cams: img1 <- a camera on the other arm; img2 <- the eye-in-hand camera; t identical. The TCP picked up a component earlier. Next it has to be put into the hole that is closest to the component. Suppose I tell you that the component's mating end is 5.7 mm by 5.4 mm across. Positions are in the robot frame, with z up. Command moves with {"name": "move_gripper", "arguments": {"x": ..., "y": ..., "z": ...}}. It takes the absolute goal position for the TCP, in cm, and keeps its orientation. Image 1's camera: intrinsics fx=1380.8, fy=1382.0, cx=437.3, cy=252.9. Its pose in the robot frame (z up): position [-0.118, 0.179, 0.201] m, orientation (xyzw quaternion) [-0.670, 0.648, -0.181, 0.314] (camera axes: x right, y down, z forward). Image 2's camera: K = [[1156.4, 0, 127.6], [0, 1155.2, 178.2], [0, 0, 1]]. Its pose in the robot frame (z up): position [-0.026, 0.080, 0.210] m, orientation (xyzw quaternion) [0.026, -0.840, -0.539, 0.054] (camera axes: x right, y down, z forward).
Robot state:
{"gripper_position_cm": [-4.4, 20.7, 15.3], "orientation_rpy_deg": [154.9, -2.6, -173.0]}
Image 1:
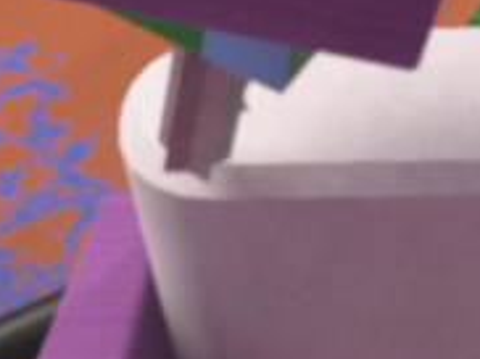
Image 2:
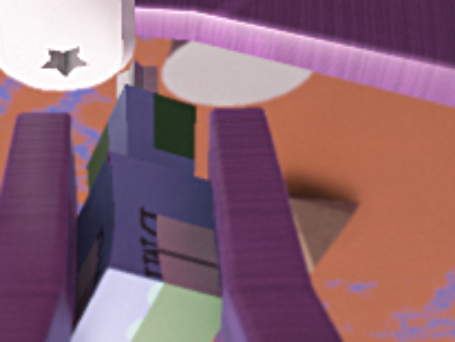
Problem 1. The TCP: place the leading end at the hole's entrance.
{"name": "move_gripper", "arguments": {"x": -3.4, "y": 20.8, "z": 15.0}}
